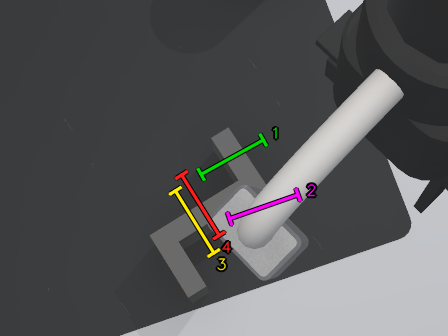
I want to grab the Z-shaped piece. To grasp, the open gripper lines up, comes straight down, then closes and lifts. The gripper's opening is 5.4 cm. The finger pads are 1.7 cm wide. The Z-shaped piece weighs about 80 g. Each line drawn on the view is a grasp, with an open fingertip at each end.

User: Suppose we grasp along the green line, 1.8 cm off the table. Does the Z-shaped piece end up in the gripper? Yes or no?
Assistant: Yes
